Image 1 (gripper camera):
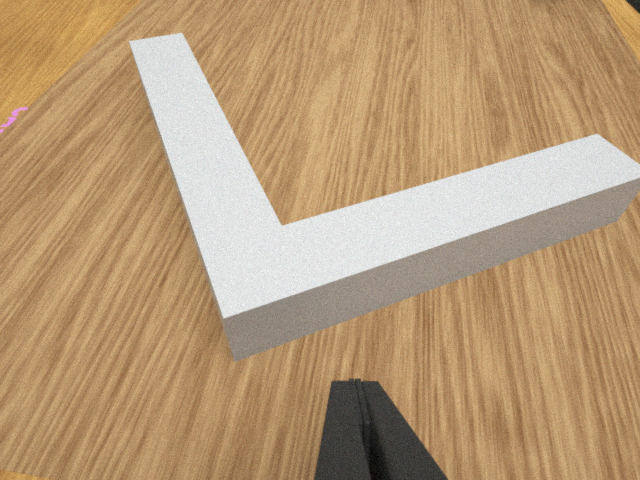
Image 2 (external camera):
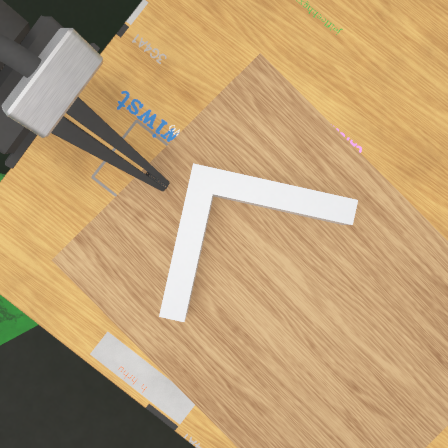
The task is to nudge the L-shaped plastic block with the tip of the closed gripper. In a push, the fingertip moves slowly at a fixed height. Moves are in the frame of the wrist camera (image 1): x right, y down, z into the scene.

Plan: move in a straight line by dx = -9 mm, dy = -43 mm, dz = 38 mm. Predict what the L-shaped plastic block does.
It slides along with almost no turn.

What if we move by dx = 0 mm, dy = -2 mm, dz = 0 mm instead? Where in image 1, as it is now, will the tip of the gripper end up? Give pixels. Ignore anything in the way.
(353, 391)

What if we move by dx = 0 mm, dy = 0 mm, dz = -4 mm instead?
(355, 403)

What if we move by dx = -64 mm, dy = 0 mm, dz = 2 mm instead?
(118, 395)

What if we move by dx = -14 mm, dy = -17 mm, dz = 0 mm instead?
(301, 335)
